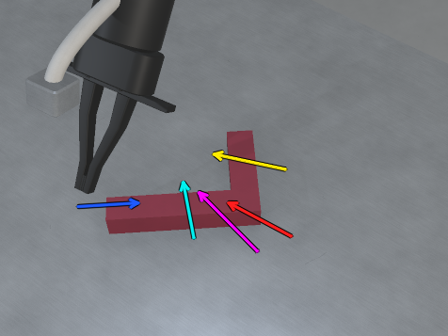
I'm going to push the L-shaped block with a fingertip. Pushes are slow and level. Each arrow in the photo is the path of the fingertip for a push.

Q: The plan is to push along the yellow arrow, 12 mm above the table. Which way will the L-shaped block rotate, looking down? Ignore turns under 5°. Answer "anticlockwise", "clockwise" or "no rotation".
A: anticlockwise
